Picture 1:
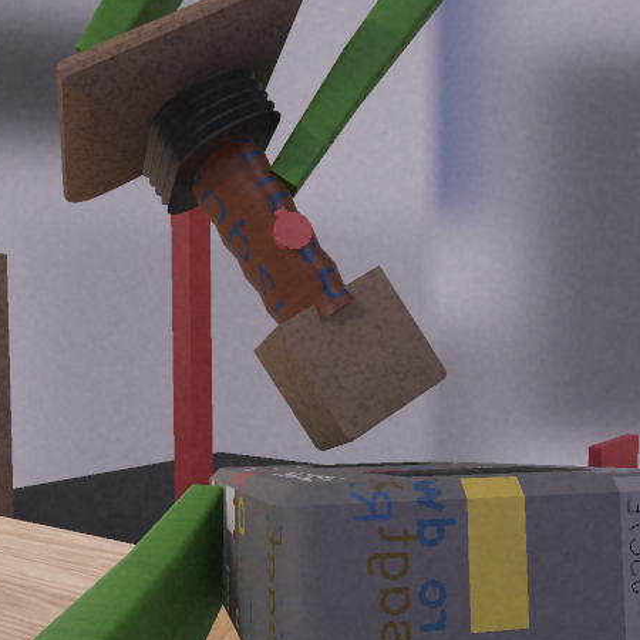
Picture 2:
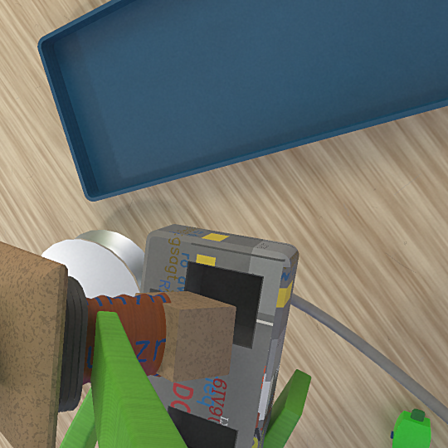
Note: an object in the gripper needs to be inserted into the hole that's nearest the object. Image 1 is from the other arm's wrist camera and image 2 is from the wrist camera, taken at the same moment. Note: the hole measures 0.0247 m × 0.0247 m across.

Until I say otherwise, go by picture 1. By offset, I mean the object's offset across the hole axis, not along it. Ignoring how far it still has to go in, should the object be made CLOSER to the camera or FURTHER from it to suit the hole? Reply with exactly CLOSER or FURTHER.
FURTHER

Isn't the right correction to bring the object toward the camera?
No

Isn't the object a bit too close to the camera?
Yes

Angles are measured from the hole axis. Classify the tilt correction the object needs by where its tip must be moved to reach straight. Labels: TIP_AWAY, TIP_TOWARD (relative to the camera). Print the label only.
TIP_TOWARD

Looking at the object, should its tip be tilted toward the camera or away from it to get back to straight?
toward

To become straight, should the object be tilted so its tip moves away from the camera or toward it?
It should be tilted so its tip moves toward the camera.

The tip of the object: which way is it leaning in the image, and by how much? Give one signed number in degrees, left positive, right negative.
-31°

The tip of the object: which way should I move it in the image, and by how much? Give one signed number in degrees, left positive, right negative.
31°

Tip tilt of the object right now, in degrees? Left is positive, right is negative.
-31°

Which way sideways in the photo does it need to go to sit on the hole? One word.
left

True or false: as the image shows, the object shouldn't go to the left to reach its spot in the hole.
False
